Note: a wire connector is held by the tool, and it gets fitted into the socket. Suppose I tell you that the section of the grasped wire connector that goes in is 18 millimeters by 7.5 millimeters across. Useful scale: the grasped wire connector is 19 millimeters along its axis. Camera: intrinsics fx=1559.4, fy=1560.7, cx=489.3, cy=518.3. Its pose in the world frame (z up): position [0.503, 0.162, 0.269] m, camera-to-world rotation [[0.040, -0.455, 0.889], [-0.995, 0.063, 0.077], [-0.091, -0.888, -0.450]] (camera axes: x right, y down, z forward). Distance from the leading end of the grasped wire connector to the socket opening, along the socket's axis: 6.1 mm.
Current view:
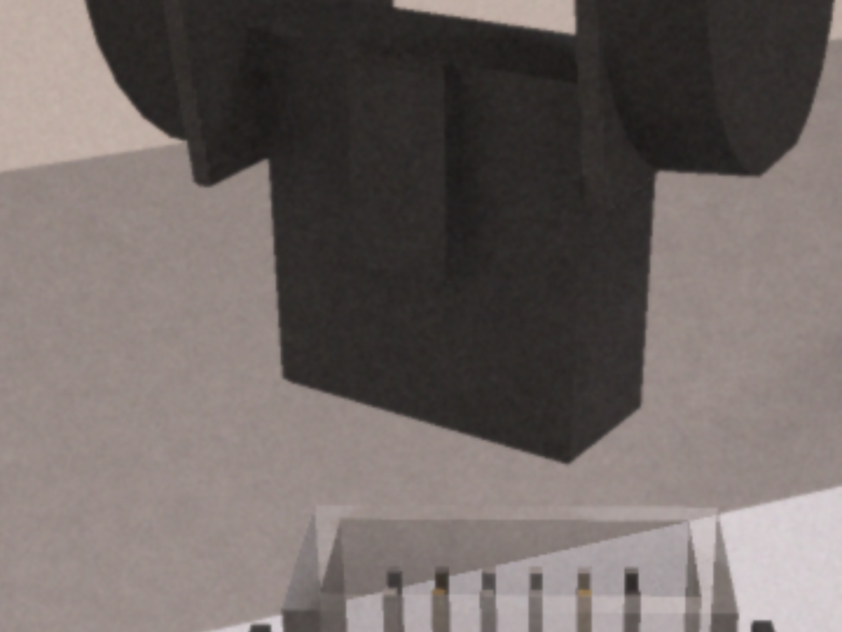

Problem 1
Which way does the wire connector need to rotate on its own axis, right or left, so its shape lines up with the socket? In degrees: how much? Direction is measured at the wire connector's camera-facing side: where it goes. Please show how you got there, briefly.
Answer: Across its leading end, its midline runs from (324, 359) to (606, 439)
Matched to the socket, that would run from (291, 393) to (627, 401)
So it's rolled about 30° left
=> 30 degrees right
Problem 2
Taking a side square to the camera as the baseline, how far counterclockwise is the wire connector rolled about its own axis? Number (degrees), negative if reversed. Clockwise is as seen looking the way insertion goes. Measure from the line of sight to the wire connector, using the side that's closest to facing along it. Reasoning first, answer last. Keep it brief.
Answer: Across its leading end, its midline runs from (324, 359) to (606, 439)
Square to the camera, that would run from (290, 397) to (626, 397)
So it's rolled about 33° clockwise
=> -33
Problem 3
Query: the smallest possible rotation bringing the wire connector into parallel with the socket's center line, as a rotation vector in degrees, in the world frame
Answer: [-1, 3, 0]
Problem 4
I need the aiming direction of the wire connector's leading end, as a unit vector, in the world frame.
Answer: [0.05, 0.10, -0.99]
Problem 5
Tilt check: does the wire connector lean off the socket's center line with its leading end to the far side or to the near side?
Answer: far side
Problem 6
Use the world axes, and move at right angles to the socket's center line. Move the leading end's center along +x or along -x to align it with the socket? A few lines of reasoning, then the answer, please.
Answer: Move right ≈ 2.6 mm, along [0.05, -1.00, -0.08]
Move to the far side ≈ -6.6 mm, along [1.00, 0.05, -0.01]
x: 2.6 × 0.05 + -6.6 × 1.0 = -6.5 mm
=> -x
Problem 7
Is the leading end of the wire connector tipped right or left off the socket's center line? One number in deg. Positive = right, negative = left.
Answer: -1
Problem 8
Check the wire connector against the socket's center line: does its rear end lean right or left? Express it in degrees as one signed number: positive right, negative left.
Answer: 1
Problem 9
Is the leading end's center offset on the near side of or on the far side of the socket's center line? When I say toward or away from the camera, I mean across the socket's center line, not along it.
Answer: far side
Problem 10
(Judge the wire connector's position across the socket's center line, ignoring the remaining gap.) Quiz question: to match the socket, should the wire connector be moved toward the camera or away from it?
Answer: Toward it
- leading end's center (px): (458, 397)
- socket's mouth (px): (511, 555)
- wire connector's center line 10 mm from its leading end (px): (458, 217)
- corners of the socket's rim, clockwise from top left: (340, 518), (689, 520), (701, 596), (319, 593)
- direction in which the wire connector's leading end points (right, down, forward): [-0.01, 0.87, 0.50]
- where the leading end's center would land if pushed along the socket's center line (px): (461, 500)
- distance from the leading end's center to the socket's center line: 7.1 mm
